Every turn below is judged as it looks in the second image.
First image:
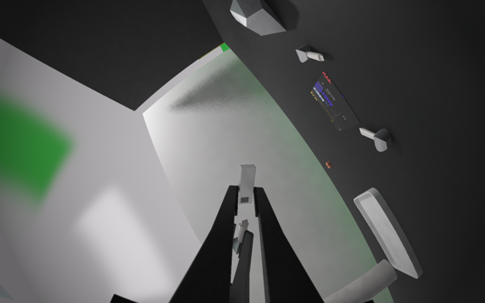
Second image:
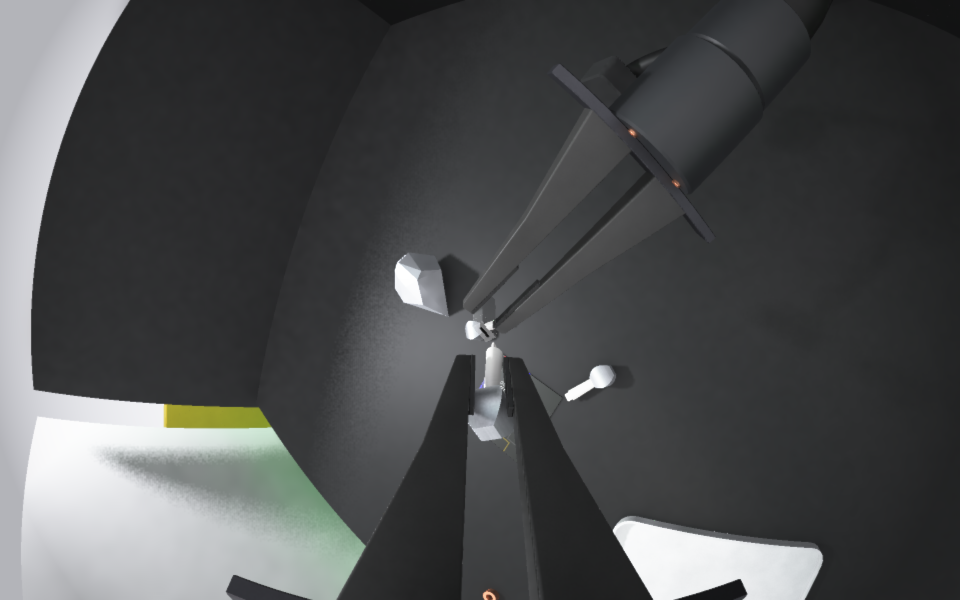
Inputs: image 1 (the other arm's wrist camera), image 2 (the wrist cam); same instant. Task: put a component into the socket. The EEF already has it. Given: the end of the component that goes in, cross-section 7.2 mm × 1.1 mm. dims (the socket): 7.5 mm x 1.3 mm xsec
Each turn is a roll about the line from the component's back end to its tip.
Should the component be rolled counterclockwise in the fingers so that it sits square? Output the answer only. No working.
no
